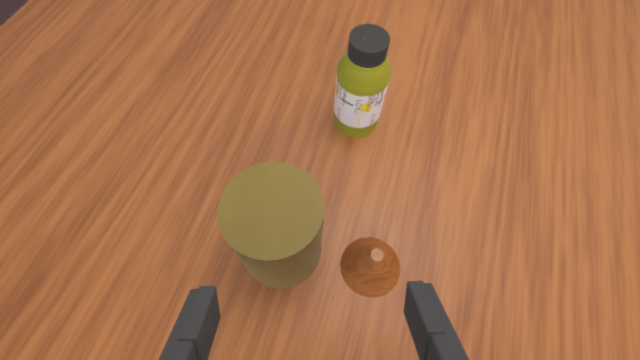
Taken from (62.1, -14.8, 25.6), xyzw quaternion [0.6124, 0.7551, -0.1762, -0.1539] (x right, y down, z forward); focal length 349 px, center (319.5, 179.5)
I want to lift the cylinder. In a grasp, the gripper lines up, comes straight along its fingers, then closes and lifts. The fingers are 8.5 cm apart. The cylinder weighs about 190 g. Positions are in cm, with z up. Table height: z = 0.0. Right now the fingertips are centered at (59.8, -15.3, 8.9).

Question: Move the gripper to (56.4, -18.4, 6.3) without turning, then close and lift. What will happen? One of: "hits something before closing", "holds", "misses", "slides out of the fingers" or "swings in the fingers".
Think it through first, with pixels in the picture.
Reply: Open fingertips: (198, 236) and (346, 233)
Their height above the table: 6.3 cm
Way in: clear.
The fingers overlap it by 2.6 cm from their tips.
Width at the pads: 5.6 cm
Once gripped, the pads press on it about 10° from head-on.
Weight: about 190 g
Center of mass: (277, 231)
The pads can hold that.
Answer: holds

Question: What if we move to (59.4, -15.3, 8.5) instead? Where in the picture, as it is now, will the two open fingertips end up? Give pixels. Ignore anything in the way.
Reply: (223, 293) and (403, 289)

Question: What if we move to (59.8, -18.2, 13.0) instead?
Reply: (112, 267) and (351, 262)

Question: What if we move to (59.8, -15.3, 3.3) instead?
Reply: (241, 315) and (383, 311)

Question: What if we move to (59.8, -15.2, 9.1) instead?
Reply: (220, 301) and (408, 296)

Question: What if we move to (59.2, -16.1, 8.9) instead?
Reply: (207, 286) and (390, 281)

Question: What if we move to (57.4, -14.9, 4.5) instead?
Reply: (256, 272) and (397, 268)

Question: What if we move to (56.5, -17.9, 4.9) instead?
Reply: (211, 246) and (352, 243)

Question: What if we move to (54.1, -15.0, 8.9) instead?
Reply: (261, 192) and (421, 189)
